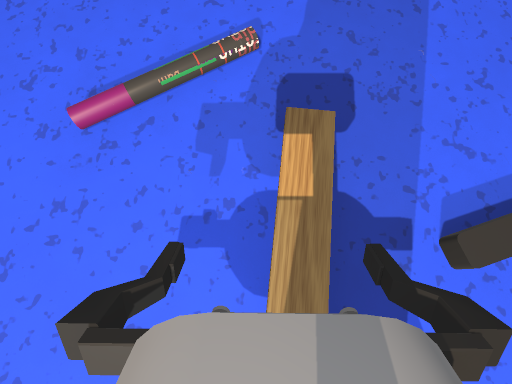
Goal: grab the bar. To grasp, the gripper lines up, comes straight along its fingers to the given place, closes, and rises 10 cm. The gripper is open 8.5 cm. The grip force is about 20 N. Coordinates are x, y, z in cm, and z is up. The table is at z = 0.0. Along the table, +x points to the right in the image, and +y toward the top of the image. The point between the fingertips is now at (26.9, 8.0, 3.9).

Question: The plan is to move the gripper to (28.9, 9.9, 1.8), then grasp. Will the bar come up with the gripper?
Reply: No.
